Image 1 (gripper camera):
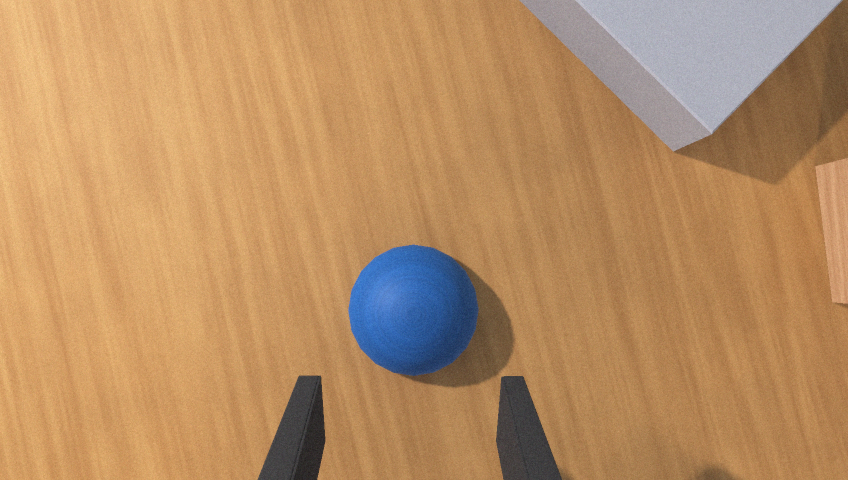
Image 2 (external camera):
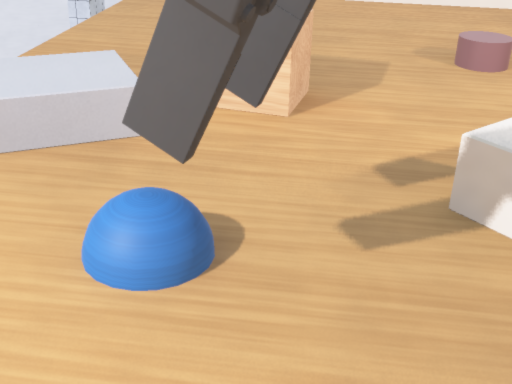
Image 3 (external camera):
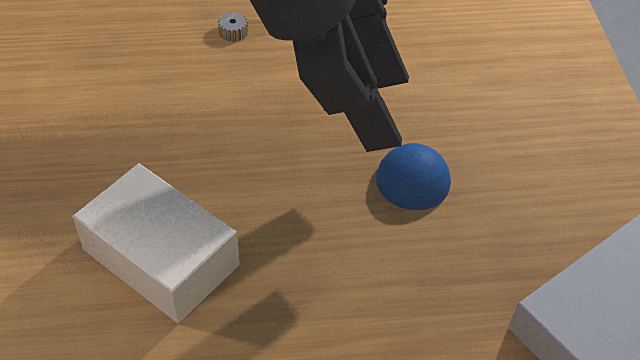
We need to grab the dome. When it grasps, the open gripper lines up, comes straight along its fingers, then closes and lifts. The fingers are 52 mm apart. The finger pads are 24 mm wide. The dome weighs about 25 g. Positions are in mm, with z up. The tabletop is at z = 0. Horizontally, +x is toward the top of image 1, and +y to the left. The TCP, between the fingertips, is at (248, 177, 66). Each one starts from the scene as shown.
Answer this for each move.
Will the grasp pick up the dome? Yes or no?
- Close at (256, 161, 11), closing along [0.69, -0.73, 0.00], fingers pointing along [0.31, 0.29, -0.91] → No
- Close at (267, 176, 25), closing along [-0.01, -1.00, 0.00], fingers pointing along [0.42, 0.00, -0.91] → No
